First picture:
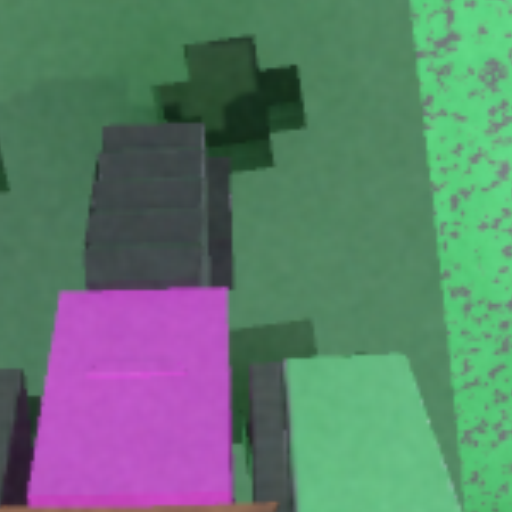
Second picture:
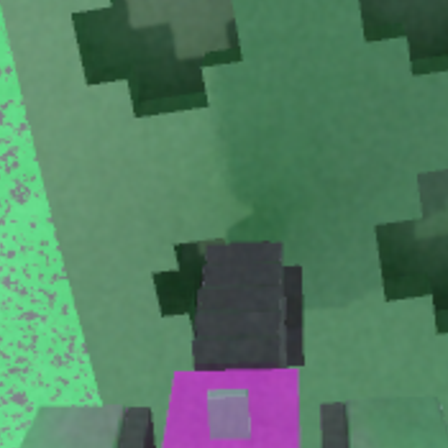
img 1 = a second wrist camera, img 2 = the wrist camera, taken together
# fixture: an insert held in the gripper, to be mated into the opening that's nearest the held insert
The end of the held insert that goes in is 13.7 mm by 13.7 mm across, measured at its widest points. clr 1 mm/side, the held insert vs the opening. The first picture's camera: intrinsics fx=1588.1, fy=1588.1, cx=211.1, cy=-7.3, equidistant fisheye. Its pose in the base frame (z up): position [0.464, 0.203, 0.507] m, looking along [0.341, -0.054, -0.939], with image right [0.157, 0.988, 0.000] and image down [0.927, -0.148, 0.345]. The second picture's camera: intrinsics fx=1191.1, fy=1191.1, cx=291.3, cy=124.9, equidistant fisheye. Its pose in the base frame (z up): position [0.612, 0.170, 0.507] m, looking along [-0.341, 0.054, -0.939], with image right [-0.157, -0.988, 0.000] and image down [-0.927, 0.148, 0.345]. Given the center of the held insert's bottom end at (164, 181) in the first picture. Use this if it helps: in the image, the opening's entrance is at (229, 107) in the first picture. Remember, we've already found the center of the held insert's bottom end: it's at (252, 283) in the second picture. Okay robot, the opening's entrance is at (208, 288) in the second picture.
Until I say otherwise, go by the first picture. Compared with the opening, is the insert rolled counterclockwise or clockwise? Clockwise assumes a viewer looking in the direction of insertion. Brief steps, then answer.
Across its tip, its midline runs from (101, 183) to (227, 179)
Matched to the opening, that would run from (102, 189) to (226, 172)
So it's rolled about 7° clockwise
So: Clockwise
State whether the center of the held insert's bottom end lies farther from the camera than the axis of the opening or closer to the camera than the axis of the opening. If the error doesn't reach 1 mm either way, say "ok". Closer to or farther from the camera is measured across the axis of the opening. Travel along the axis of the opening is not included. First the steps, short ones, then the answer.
The first picture: tip at (164, 181), opening at (229, 107)
The second picture: tip at (252, 283), opening at (208, 288)
Let g be the gap along the axis, d the offset away from the first picture's camera, and s the offset to the right in the first picture
s ≈ -6.7 mm
In the first picture it looks 7.5 mm out along the axis: 0.41 g + 0.91 d + 0.04 s = 7.5
In the second picture it looks -1.4 mm out along the axis: 0.47 g - 0.87 d + 0.11 s = -1.4
Solving: g = 7.8 mm, d = 5.0 mm
So: Farther
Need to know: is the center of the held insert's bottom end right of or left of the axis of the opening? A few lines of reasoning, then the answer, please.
Tip at (164, 181), opening at (229, 107)
Gap along the axis ≈ 7.8 mm
Pushed straight in, it lands at (166, 148)
Its miss has a component of 62.5 px left
Scale that way ≈ 9.33 px/mm
Offset = 62.5 / 9.33 = 6.7 mm
So: Left
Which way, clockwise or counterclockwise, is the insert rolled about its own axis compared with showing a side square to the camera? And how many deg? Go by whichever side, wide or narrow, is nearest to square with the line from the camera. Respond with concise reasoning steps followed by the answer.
Across its tip, its midline runs from (101, 183) to (227, 179)
Square to the camera, that would run from (101, 177) to (227, 184)
So it's rolled about 6° counterclockwise
So: Counterclockwise, 6 degrees
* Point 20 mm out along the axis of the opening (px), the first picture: (231, 193)
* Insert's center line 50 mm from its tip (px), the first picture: (147, 477)
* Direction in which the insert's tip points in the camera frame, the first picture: [0.00, -0.34, 0.94]
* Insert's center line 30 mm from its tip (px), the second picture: (245, 403)
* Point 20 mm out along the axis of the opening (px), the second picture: (199, 359)
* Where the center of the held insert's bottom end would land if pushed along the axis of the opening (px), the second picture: (254, 258)
